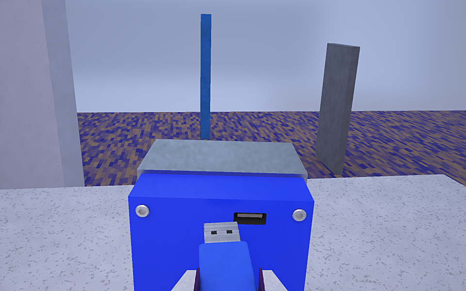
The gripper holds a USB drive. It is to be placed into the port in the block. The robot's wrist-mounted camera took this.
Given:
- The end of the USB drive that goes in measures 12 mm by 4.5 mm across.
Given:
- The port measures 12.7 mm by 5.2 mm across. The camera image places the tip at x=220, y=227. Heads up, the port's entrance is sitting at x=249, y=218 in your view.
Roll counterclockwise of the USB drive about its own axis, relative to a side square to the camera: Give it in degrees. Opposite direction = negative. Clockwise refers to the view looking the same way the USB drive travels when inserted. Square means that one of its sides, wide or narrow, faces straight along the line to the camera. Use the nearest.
-5

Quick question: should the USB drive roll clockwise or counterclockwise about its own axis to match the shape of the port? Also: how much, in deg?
clockwise, 2°

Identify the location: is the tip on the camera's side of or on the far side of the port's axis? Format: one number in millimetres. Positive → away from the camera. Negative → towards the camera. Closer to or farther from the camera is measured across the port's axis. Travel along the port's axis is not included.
-3.2

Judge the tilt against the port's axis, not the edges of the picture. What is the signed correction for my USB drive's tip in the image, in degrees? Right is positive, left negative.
5°

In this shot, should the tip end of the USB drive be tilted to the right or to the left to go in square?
It should be tilted to the right.

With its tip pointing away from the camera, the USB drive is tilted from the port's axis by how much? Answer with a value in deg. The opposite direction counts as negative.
-7

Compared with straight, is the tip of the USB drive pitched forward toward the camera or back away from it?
The tip is pitched forward toward the camera.

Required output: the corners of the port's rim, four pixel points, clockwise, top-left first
x=233, y=212, x=266, y=213, x=265, y=224, x=233, y=224

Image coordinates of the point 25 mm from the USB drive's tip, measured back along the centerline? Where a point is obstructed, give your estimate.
x=226, y=279

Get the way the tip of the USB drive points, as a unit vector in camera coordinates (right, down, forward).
[-0.09, -0.43, 0.90]

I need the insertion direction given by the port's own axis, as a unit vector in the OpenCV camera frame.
[0.00, -0.32, 0.95]

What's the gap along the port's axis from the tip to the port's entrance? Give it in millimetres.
10.8 mm

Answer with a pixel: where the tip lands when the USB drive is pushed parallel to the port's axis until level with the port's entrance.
x=221, y=212
